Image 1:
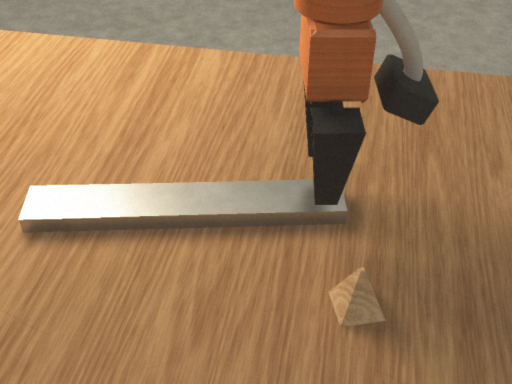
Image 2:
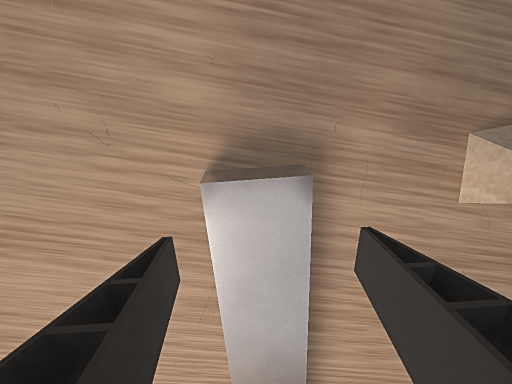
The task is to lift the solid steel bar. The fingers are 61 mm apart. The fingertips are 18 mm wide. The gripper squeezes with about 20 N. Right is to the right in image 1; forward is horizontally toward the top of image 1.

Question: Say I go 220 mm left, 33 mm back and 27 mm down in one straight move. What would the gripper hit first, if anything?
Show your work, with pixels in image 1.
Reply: Path of the gripper's tip: (322, 178) to (53, 228)
Height above the table: 34 mm to 7 mm
After 158 mm, a finger hits the solid steel bar at (148, 189).
Answer: The solid steel bar
